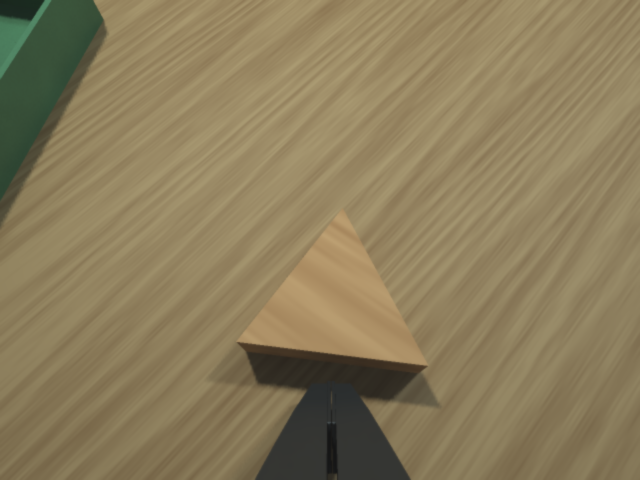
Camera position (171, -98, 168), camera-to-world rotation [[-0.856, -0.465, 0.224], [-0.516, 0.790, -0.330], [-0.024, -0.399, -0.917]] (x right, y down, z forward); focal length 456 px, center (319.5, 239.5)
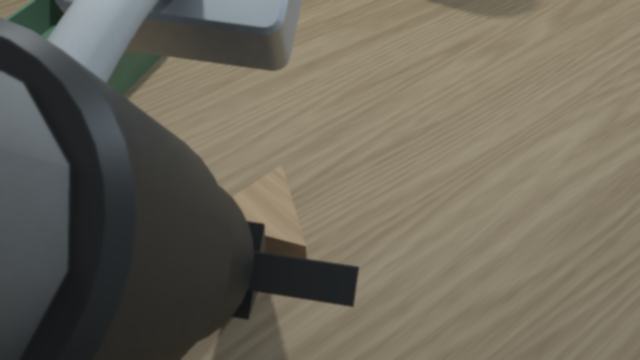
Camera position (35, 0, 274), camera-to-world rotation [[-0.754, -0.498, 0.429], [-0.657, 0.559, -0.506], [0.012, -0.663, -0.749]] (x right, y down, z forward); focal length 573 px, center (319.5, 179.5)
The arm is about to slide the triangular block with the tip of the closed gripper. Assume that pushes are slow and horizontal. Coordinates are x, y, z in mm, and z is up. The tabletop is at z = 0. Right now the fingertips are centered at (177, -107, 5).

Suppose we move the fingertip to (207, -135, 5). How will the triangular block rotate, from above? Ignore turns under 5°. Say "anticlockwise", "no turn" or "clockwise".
clockwise
